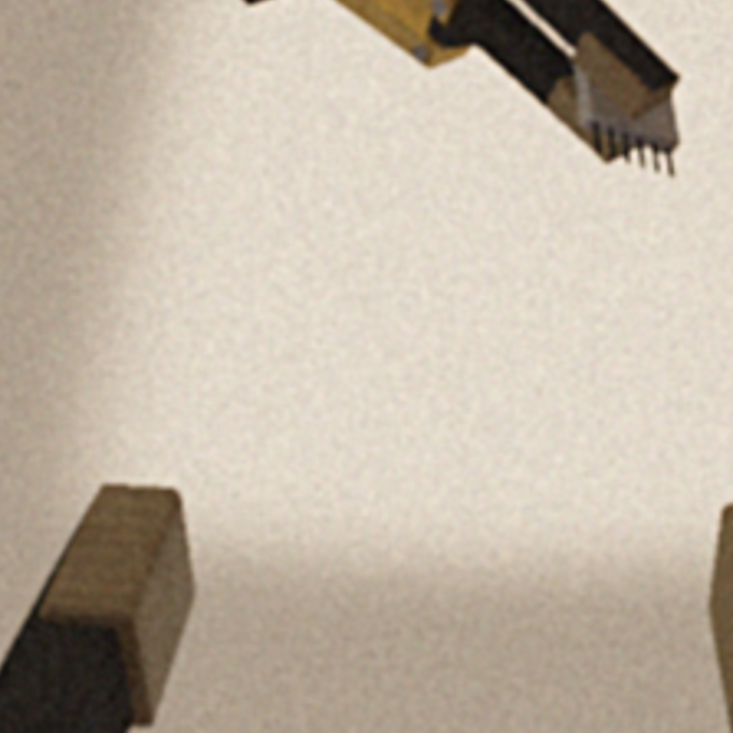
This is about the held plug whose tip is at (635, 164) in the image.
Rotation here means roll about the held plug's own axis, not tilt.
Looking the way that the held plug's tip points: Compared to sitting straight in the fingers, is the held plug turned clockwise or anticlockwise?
anticlockwise
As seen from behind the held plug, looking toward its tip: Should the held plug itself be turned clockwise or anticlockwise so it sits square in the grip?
clockwise
